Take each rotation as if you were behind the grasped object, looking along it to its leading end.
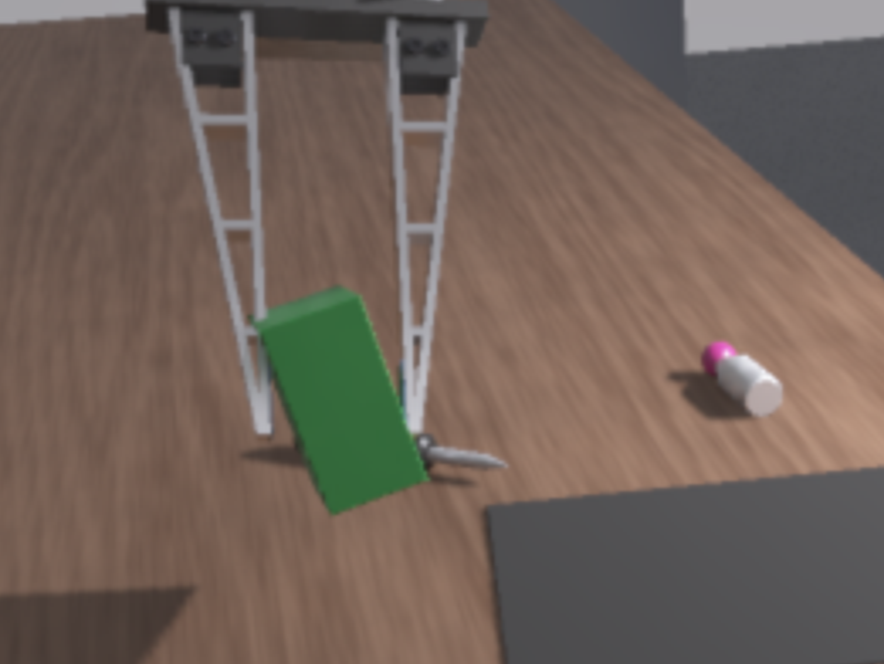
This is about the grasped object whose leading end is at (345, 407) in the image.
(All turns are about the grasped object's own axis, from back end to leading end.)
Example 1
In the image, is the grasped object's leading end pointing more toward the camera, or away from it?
Toward
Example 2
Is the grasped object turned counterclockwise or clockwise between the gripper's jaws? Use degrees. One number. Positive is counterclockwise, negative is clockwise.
-19
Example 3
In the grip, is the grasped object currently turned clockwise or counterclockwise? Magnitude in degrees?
19 deg clockwise
